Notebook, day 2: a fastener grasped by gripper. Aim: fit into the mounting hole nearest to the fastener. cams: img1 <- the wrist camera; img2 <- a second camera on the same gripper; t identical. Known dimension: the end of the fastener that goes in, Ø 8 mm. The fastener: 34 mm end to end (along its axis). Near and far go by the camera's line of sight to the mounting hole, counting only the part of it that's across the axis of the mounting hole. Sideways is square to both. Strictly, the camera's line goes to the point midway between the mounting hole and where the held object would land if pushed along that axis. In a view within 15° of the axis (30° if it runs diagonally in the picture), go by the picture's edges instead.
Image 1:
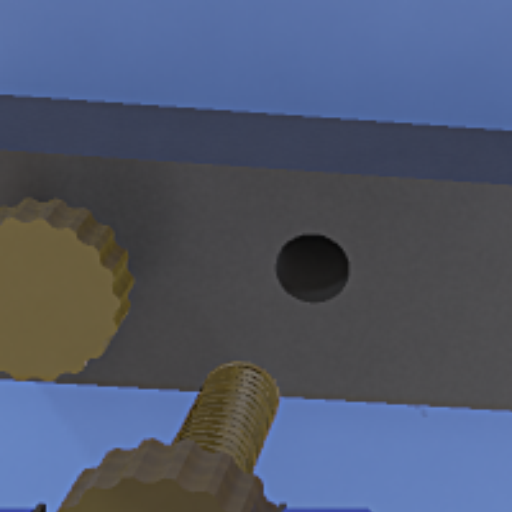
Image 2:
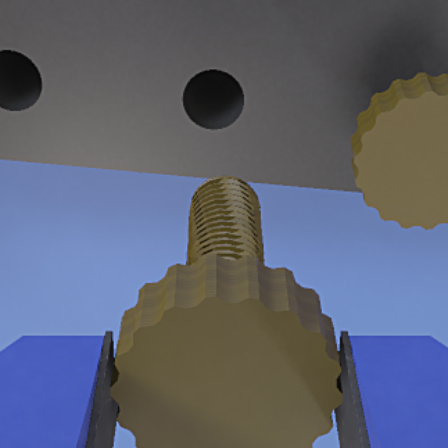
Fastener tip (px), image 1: (241, 395)
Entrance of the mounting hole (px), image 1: (312, 268)
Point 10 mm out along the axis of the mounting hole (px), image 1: (300, 300)
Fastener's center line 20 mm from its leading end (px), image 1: (195, 495)
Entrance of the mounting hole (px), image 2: (213, 100)
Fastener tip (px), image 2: (224, 206)
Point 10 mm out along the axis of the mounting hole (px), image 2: (210, 127)
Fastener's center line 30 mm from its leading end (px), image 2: (226, 363)
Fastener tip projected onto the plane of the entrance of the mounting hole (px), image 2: (231, 96)
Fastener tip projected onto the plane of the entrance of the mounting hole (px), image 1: (291, 273)
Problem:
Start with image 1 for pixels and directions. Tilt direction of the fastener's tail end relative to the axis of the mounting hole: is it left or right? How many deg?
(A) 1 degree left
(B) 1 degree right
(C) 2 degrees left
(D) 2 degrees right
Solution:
C
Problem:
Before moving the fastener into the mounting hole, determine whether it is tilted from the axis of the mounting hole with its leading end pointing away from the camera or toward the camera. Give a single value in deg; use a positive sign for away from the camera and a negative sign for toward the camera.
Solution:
-1
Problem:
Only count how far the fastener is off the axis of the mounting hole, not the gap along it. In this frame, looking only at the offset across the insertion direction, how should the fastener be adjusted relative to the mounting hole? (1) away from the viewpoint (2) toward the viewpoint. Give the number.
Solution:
2
